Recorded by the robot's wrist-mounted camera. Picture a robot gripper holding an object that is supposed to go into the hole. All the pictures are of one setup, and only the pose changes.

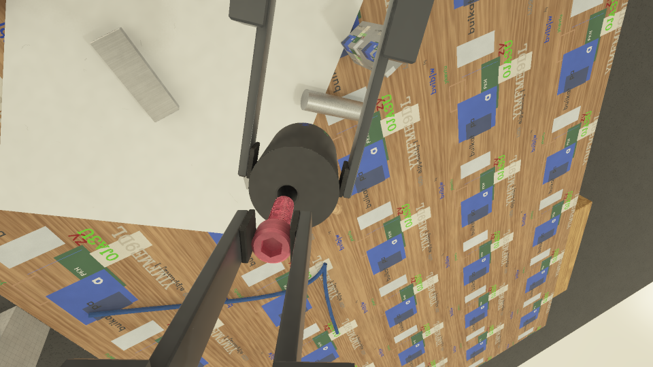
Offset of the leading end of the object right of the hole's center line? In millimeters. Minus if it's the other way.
-0.2
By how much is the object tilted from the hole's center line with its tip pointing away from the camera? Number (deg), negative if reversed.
0.0
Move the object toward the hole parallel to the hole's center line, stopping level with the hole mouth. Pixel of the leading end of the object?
[286, 195]

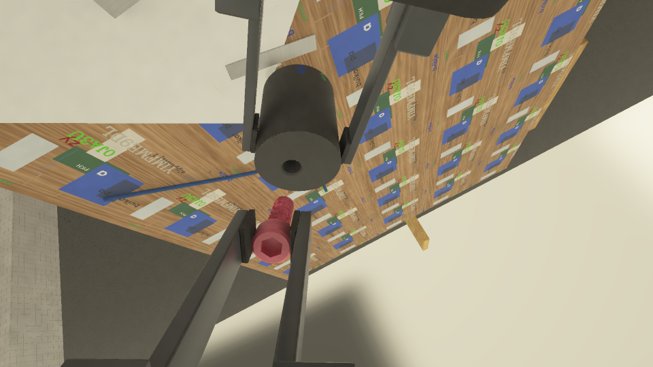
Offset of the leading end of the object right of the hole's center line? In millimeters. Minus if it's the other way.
-3.3
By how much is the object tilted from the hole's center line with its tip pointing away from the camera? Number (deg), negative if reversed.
28.2
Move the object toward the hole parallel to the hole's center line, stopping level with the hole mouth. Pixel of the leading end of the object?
[285, 162]

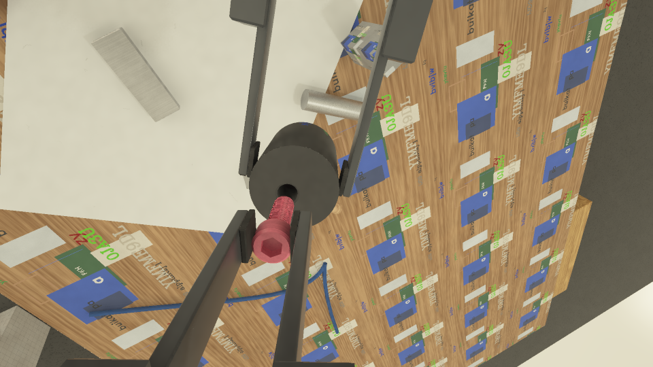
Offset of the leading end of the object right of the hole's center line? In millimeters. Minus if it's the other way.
0.0
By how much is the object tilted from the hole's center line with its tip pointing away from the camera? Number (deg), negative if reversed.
0.0
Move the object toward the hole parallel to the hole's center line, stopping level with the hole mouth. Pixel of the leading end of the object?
[287, 194]
